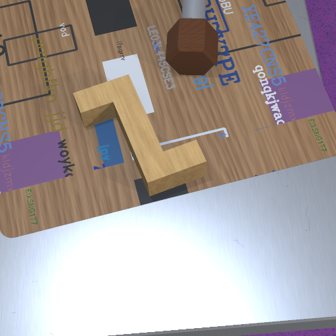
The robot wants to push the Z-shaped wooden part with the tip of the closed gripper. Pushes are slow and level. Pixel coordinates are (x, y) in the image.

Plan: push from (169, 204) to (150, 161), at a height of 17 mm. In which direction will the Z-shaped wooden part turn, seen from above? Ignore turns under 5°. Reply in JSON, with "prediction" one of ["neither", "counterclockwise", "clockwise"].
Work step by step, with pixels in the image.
In the image, it goes mostly up.
The center of mass is at (138, 133).
The push's line passes through the center of mass.
Pushing up, through the center of mass, slides it with almost no turn.
Answer: {"prediction": "neither"}
